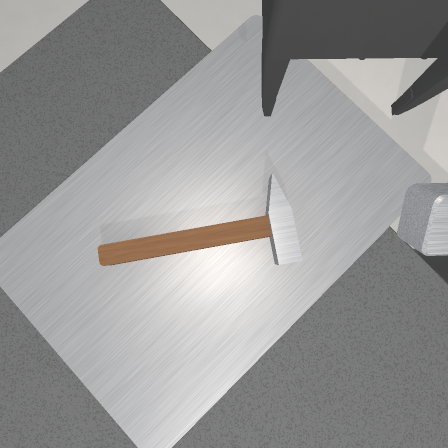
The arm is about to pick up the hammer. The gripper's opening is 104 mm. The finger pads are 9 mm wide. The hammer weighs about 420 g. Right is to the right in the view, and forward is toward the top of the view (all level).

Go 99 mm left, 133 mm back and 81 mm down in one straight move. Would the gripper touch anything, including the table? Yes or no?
Yes
